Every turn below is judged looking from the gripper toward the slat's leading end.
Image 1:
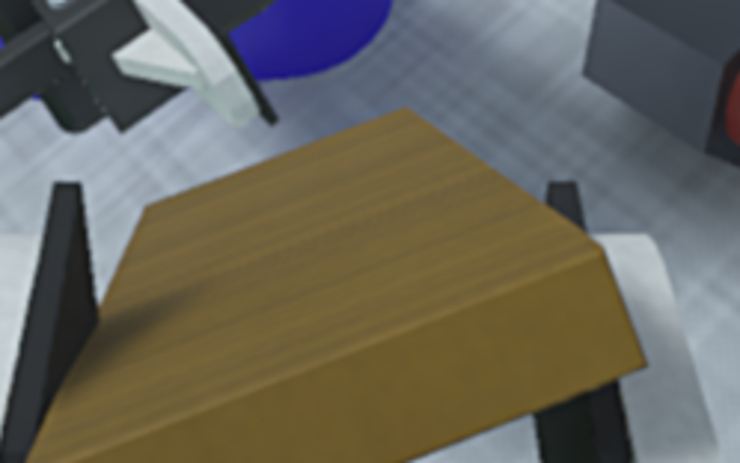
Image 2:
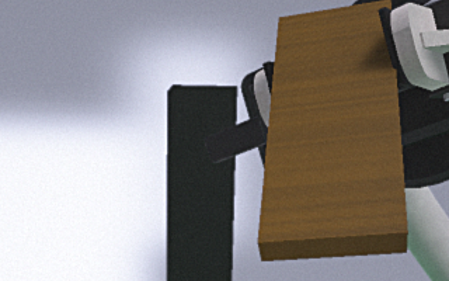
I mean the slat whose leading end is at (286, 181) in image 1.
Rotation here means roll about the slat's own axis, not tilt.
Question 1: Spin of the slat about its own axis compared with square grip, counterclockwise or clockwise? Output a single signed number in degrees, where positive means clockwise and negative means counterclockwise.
-20
